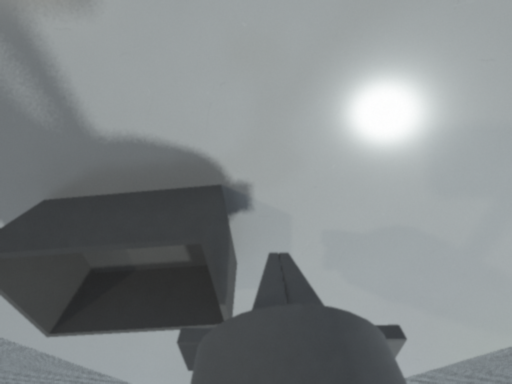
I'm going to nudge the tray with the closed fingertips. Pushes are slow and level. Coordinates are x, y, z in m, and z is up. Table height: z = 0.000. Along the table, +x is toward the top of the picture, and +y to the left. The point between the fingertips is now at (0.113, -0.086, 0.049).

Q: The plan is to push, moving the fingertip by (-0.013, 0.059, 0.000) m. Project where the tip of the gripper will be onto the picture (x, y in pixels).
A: (183, 274)

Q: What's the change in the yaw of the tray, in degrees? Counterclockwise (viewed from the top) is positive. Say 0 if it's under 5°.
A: 0
